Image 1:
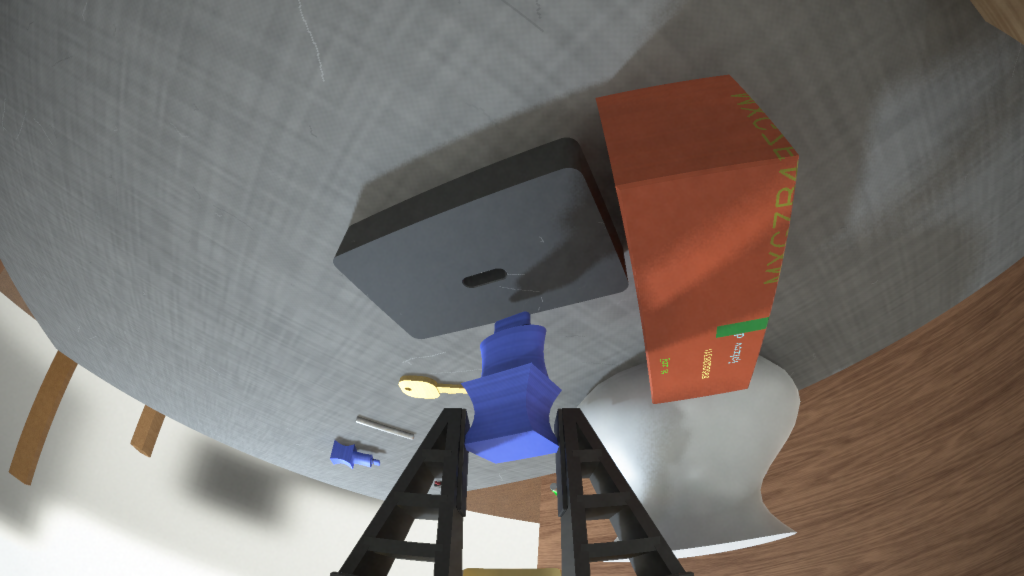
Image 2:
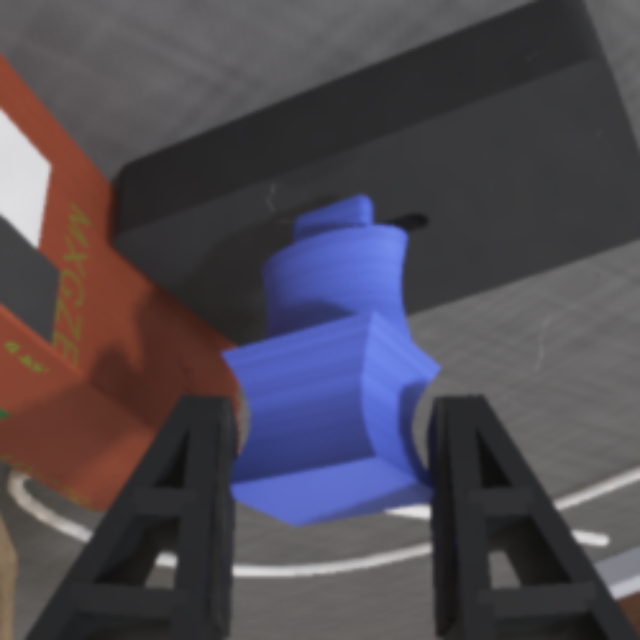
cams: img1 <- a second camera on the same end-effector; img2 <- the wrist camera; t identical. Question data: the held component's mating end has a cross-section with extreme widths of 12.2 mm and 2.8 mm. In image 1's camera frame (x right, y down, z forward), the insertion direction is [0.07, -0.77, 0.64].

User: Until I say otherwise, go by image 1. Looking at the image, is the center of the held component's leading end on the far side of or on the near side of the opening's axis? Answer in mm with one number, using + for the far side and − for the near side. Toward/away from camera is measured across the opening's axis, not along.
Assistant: 11.7
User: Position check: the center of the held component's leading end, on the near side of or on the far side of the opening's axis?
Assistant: Far side
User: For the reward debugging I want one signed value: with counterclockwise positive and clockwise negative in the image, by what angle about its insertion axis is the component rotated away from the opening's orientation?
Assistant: 5°
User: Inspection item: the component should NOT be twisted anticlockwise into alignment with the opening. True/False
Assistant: True
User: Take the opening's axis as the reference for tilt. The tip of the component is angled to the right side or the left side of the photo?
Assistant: It is angled to the left side.
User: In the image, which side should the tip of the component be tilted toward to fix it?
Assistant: Right
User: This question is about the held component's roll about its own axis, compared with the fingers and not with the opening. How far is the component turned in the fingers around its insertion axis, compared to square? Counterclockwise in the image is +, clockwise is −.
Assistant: 31°
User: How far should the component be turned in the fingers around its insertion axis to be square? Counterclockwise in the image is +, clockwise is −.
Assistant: -31°
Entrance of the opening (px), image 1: (484, 278)
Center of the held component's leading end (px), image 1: (512, 318)
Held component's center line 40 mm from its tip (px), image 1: (512, 446)
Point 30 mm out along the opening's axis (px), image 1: (471, 371)
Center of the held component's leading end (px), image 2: (332, 211)
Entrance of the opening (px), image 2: (384, 232)
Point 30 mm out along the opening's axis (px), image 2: (406, 412)
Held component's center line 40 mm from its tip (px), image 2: (332, 489)
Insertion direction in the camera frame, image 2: [-0.07, -0.74, 0.67]
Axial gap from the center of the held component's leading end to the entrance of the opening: 4.6 mm
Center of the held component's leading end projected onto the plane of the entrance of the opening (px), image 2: (330, 185)
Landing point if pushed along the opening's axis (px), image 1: (513, 306)
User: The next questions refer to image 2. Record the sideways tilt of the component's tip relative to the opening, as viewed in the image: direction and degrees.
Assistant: Right, 4°
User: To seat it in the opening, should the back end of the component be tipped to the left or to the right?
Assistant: right
